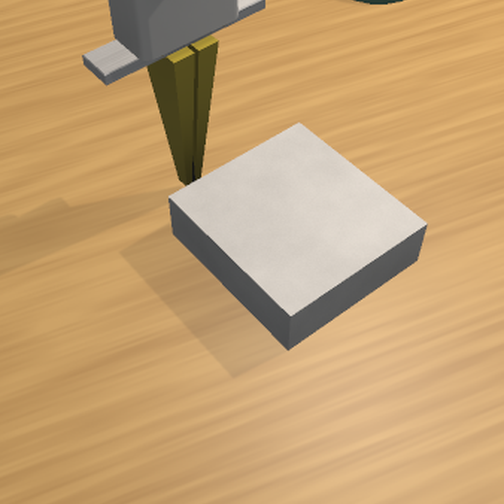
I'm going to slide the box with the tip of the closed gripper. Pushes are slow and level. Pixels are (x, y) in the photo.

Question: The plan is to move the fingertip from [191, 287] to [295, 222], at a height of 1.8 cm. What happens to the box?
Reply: It slides along with almost no turn.

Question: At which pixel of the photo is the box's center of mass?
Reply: [294, 228]
